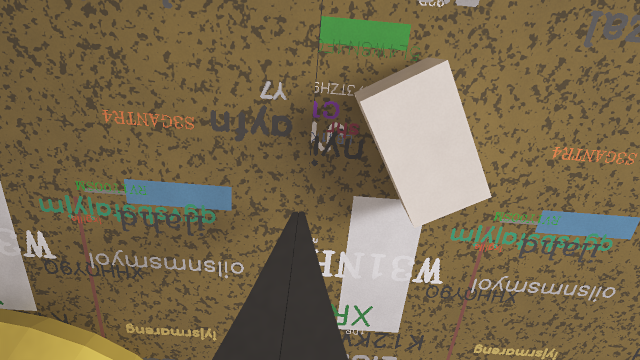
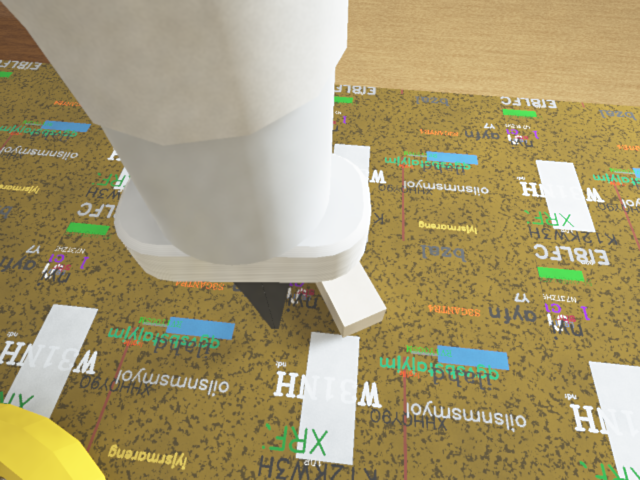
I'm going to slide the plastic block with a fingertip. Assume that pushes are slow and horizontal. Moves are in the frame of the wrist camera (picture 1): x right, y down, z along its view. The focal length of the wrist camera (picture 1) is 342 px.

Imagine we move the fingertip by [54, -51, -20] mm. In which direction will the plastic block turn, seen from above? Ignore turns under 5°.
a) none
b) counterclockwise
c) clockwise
c

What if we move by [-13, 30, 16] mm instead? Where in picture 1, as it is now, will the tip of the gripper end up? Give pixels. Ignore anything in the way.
[275, 271]

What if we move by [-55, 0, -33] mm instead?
[137, 224]
